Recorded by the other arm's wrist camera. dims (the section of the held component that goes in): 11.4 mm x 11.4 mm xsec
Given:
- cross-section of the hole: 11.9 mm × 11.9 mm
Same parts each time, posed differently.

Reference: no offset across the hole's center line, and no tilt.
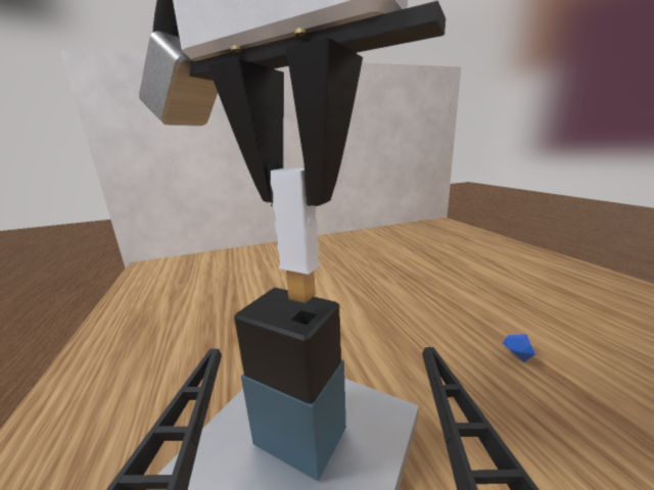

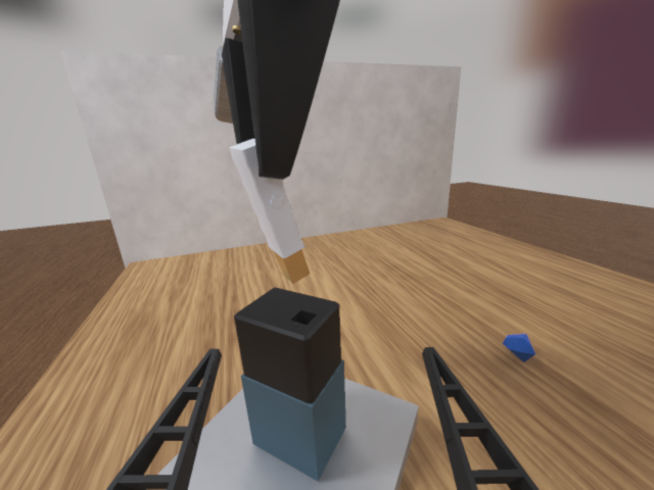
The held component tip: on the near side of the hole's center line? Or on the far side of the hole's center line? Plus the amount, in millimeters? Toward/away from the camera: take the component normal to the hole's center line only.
3 mm to the near side
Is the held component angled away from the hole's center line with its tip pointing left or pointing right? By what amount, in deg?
13° right
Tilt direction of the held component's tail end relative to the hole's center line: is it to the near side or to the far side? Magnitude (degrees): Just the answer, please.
10° to the near side
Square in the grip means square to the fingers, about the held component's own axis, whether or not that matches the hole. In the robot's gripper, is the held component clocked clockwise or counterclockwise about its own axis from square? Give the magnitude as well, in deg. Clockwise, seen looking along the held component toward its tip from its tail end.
3° counterclockwise
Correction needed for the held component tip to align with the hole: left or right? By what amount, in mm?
2 mm right
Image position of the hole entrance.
[304, 317]

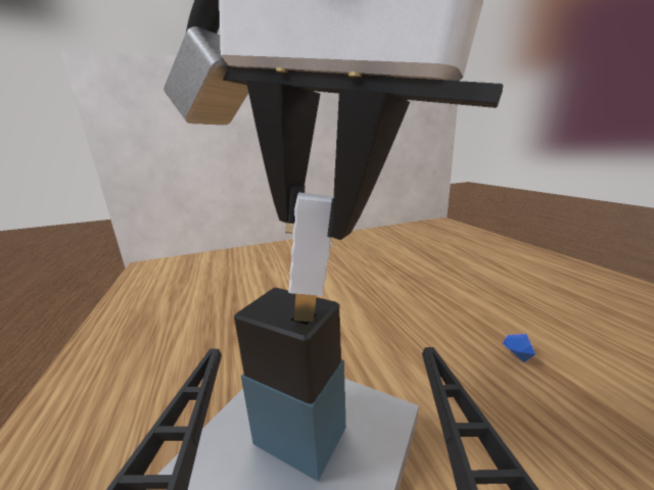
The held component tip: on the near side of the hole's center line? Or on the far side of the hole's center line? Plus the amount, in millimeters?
0 mm
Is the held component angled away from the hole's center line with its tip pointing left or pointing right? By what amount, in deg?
9° left
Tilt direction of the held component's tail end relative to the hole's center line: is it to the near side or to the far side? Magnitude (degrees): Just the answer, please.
6° to the near side
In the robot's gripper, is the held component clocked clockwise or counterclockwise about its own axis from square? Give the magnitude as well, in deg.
31° counterclockwise
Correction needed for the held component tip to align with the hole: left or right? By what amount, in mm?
0 mm
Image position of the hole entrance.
[304, 317]

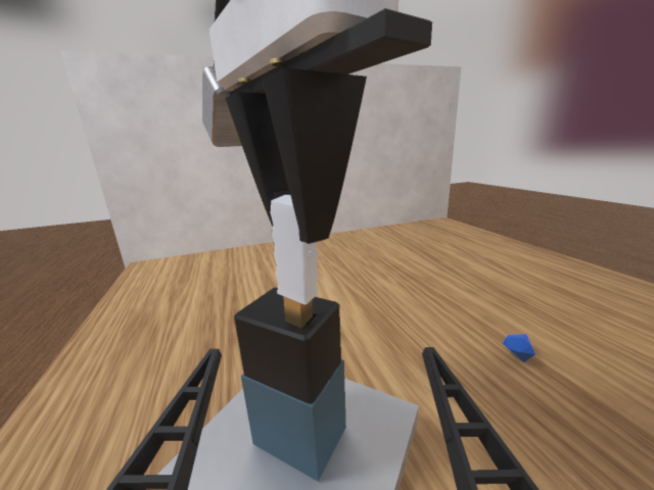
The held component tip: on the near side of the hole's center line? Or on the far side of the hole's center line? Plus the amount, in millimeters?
4 mm to the near side
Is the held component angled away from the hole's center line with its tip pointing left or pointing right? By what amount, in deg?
2° left
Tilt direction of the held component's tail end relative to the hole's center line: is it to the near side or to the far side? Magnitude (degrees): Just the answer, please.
8° to the near side
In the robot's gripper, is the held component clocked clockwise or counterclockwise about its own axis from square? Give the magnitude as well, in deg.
25° counterclockwise
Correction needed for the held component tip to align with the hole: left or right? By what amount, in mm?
3 mm right
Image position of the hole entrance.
[304, 317]

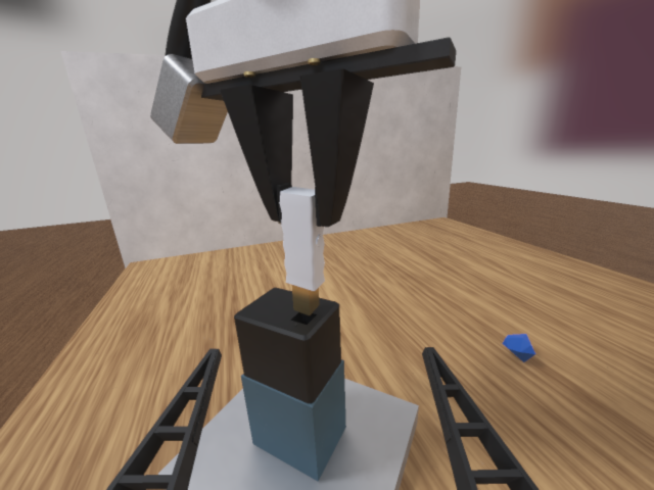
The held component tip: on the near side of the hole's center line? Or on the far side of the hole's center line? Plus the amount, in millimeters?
4 mm to the far side
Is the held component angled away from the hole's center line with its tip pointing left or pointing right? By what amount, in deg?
1° left
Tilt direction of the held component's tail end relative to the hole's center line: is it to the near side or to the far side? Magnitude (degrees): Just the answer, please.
6° to the near side
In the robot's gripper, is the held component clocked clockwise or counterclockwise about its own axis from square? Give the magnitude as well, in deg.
0°
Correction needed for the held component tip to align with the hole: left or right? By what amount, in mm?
2 mm left
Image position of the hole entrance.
[304, 317]
